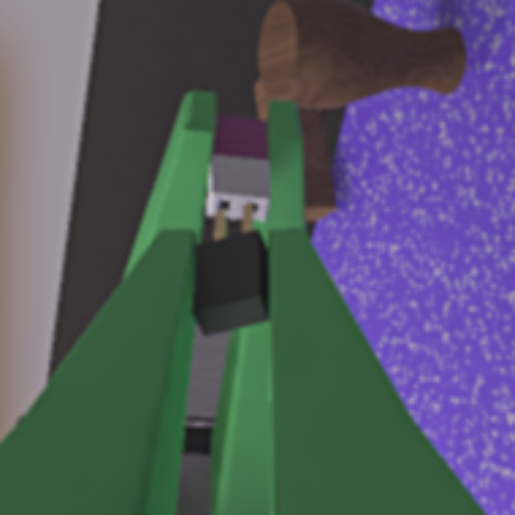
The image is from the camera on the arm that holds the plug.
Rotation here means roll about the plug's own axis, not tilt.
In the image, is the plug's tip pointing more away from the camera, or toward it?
Away

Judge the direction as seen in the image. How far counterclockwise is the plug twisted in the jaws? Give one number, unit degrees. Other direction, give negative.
+17.5
